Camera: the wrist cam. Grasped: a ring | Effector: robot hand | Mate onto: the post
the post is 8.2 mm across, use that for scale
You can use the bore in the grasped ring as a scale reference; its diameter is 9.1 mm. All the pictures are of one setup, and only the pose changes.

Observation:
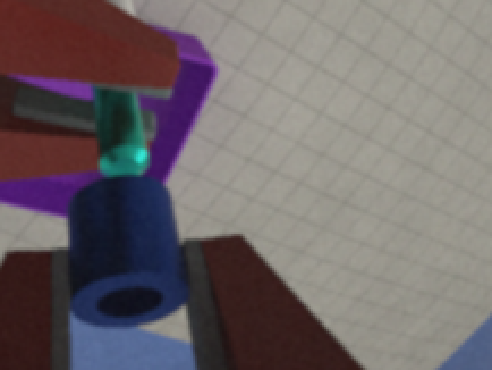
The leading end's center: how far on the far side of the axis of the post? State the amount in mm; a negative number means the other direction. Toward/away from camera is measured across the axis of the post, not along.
-0.4
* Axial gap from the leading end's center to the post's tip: 8.0 mm

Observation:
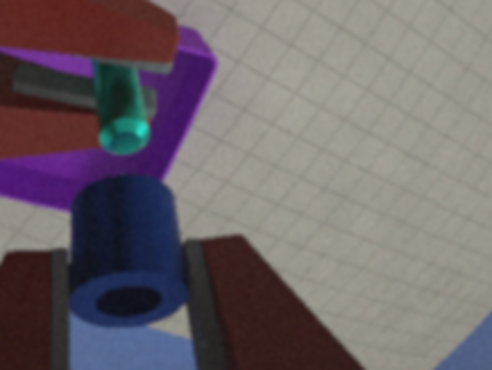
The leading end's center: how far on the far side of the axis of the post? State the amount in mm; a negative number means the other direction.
3.8
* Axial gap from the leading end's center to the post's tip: 10.3 mm

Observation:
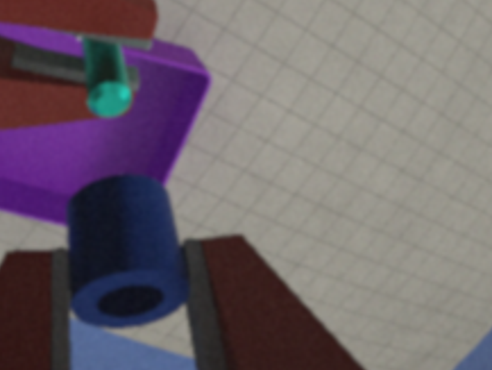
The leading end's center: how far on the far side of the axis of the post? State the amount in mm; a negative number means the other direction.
1.1
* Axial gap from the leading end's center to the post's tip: 25.1 mm

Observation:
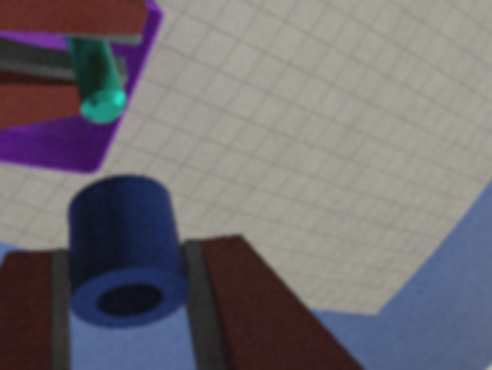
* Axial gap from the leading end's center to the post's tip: 21.0 mm

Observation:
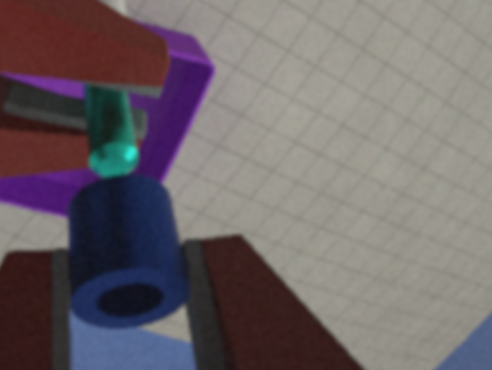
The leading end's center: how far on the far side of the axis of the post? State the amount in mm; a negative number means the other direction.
0.0
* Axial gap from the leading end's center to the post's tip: 9.1 mm

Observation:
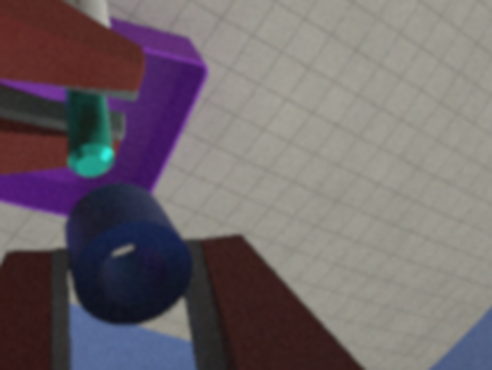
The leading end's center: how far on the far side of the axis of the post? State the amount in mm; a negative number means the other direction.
-0.6
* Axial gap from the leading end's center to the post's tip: 15.7 mm

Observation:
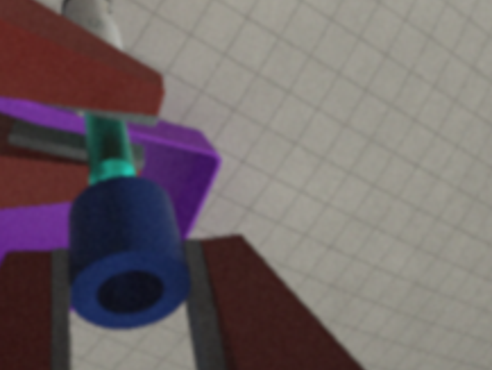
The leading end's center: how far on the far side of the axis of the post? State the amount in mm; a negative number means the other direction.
-2.6
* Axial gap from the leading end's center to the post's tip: 11.9 mm

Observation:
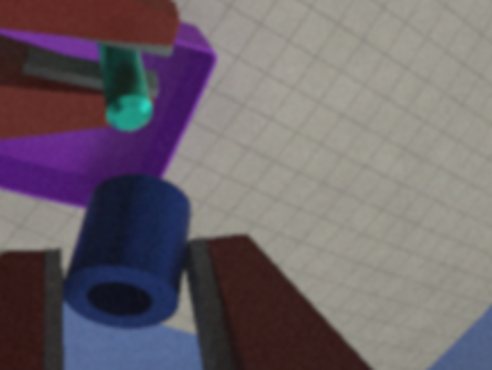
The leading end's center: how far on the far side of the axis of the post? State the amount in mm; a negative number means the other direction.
2.2
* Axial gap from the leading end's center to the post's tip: 18.7 mm
